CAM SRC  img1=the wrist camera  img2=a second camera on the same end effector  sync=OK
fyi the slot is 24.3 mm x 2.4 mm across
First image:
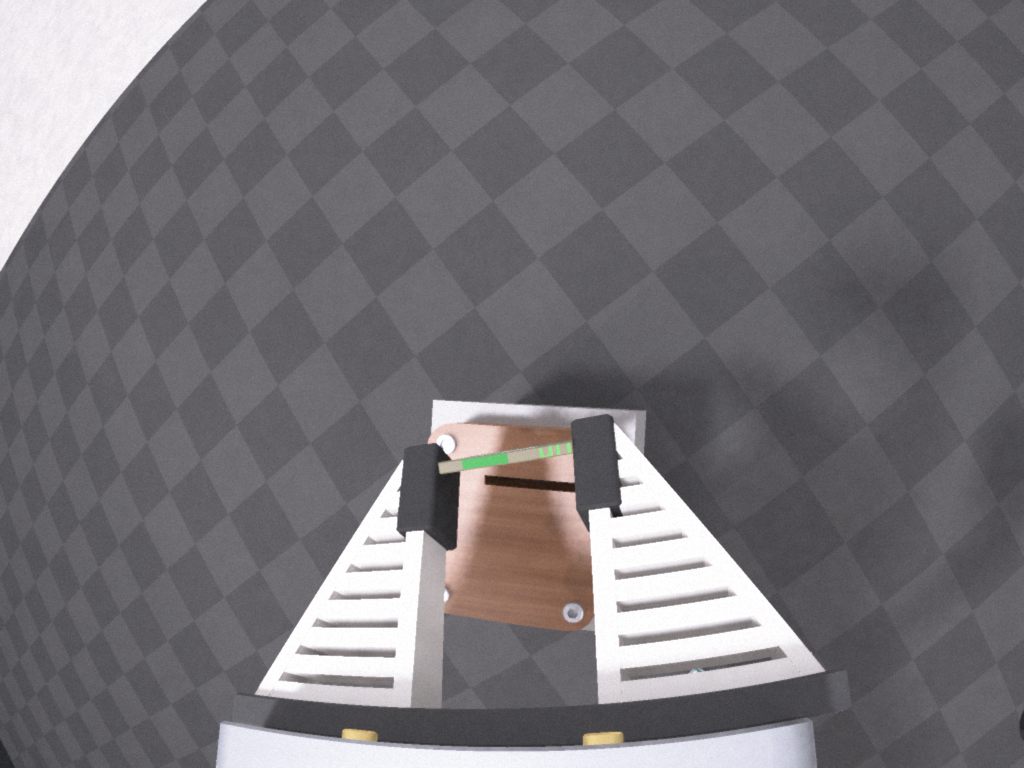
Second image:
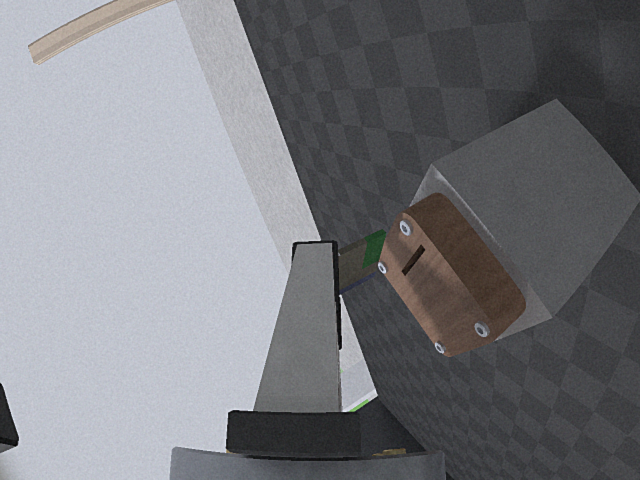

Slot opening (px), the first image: [532, 484]
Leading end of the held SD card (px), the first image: [525, 452]
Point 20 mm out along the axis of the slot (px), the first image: [511, 495]
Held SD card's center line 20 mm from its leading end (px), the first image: [514, 455]
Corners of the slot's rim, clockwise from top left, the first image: [484, 475], [582, 483], [581, 493], [484, 484]
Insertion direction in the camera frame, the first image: [0.26, 0.04, 0.97]
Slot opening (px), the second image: [412, 261]
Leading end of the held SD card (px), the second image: [378, 254]
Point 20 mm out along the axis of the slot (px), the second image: [365, 291]
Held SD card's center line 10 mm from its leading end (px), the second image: [354, 266]
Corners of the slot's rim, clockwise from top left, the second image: [421, 243], [425, 249], [405, 276], [401, 271]
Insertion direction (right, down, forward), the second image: [0.84, -0.47, 0.27]
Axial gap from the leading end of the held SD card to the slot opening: 8.5 mm
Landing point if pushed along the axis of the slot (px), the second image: [397, 242]
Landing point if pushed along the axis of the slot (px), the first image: [534, 449]
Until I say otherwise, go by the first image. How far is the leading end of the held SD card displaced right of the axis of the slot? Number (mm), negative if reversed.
0.4
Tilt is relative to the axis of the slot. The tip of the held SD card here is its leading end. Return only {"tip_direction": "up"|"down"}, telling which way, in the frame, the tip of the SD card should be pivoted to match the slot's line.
{"tip_direction": "up"}
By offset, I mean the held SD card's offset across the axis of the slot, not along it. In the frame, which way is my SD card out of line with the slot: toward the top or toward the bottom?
top
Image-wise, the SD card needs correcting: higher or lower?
Lower
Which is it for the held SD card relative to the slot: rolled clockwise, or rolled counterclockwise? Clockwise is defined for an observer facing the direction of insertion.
Counterclockwise
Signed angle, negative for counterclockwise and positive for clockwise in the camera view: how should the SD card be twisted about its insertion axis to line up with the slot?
13°
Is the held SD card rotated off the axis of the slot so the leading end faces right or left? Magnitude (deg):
Left, 7°
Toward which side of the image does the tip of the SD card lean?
Left
